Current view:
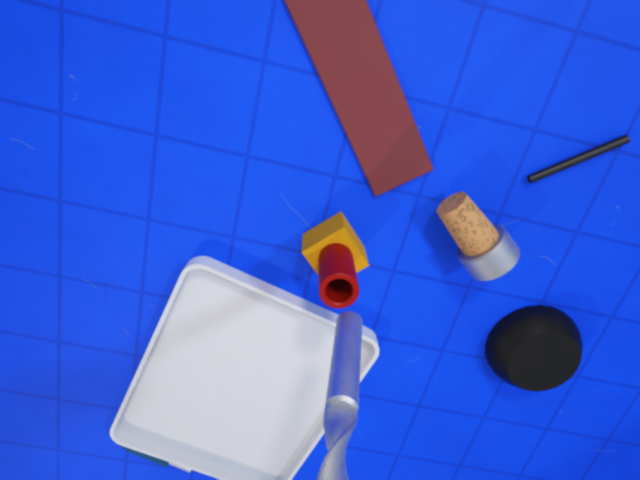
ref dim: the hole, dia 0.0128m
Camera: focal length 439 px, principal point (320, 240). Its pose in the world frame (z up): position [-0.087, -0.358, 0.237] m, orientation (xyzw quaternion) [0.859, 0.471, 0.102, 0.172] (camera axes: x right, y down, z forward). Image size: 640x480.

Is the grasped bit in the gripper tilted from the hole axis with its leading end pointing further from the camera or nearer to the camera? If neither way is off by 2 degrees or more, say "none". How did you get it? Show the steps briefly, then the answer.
If it were straight, the grasped bit would be seen about 34° from end-on
It's seen about 37° from end-on
Its rear end leans 37 - 34 = 3° further from the camera, so its leading end points nearer to the camera
Answer: nearer
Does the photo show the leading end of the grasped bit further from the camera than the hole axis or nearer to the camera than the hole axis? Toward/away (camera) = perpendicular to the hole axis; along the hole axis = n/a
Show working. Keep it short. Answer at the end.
Leading end at (349, 320), hole at (339, 291)
Gap along the axis ≈ 11.2 mm
Pushed straight in, it lands at (347, 306)
Its miss has a component of 16.0 px further from the camera
Scale that way ≈ 1.86 px/mm
Offset = 16.0 / 1.86 = 8.6 mm
Answer: further
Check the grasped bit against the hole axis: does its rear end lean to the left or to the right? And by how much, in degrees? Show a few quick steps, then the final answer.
Leading end at (349, 320)
50 mm back along its center line: (341, 409)
If it were straight, that would be at (360, 402)
The difference has a component of 20.0 px to the left
At about 2.92 px/mm, that's 20.0 / 2.92 = 6.8 mm
Its rear end leans asin(6.8 / 50) = 8° that way, so its leading end points to the right
Answer: left, 8 degrees
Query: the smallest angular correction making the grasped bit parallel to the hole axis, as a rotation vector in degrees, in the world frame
[-8, 1, 0]
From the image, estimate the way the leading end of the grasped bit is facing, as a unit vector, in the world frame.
[0.01, 0.15, -0.99]
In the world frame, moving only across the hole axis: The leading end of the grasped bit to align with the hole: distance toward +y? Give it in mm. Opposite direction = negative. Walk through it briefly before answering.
Move to the right ≈ -3.1 mm, along [0.42, 0.91, 0.00]
Move further from the camera ≈ -8.6 mm, along [0.91, -0.42, 0.00]
y: -3.1 × 0.91 + -8.6 × -0.42 = 0.8 mm
Answer: 0.8
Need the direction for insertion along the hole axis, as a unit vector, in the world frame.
[0.00, 0.00, -1.00]
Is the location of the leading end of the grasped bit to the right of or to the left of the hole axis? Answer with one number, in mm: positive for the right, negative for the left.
3.1
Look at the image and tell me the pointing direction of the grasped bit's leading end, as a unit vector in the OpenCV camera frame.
[0.12, -0.45, 0.88]
